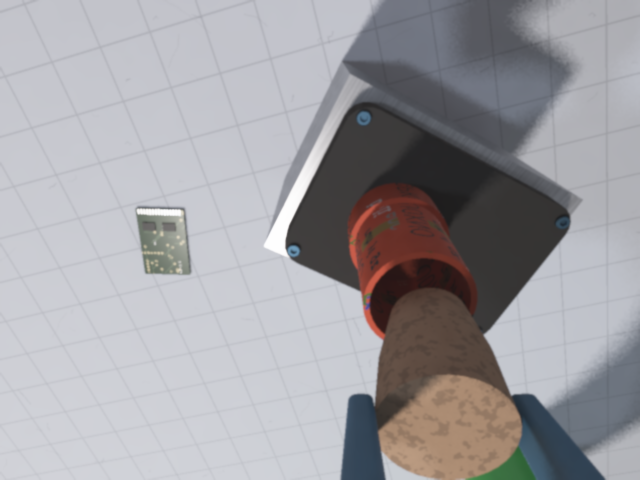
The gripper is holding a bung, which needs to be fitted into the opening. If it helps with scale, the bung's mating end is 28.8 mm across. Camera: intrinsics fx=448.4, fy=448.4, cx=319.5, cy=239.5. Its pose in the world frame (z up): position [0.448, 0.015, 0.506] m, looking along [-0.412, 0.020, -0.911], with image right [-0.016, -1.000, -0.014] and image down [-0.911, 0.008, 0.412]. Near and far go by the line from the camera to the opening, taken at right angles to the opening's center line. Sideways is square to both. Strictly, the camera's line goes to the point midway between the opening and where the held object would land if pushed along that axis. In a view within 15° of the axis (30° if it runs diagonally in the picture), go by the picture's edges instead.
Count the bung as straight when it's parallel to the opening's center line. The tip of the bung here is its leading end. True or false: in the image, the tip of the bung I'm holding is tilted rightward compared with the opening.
True
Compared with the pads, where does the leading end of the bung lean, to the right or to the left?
right
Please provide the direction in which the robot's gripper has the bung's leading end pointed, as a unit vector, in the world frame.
[0.02, -0.11, -0.99]
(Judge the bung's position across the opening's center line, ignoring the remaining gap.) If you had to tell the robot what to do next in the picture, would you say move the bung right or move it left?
I'd say move it left.
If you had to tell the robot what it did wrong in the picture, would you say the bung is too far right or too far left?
I'd say it's too far right.
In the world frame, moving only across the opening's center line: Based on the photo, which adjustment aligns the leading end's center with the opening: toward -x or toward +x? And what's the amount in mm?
4.2 mm +x
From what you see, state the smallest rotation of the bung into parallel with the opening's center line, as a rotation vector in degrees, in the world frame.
[7, 1, 0]
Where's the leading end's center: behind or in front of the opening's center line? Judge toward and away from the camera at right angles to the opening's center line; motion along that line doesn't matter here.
behind
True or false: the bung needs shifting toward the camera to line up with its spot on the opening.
True
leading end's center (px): (428, 320)
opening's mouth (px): (419, 303)
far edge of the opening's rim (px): (433, 341)
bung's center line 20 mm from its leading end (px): (435, 367)
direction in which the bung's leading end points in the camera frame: [0.13, -0.43, 0.90]
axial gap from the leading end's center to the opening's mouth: 2.9 mm
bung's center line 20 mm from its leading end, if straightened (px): (445, 367)
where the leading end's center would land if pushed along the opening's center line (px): (426, 315)
